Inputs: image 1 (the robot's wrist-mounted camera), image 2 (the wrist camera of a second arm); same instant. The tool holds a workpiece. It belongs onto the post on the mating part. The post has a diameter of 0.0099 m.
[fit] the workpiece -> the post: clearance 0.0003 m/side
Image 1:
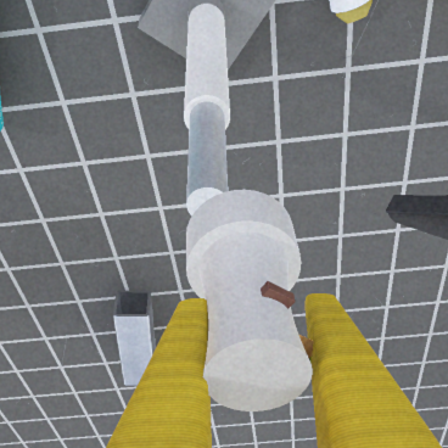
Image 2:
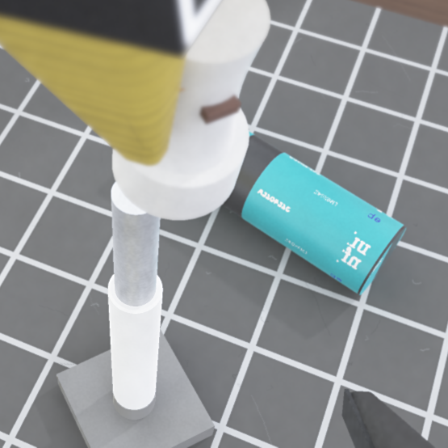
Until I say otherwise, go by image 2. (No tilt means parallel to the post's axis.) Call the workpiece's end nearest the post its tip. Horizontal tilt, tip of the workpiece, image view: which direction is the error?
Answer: Left
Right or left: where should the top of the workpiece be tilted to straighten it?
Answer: left
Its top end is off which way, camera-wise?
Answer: Toward the camera.
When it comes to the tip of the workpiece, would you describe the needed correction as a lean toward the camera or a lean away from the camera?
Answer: Toward
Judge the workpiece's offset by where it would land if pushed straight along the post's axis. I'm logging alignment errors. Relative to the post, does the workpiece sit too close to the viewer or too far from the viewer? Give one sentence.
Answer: It sits too close to the viewer.
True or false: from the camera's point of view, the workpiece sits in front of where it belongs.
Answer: True
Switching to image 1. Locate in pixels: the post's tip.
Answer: (207,204)
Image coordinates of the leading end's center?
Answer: (239,235)
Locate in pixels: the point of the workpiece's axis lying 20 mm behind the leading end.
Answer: (248,304)
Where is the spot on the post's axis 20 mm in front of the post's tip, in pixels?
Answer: (208,263)
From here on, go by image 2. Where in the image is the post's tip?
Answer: (136,193)
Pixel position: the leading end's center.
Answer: (174,165)
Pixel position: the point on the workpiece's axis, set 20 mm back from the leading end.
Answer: (190,91)
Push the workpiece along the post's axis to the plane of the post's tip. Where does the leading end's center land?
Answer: (168,240)
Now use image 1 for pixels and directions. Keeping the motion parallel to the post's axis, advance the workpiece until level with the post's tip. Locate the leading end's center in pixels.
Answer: (235,165)
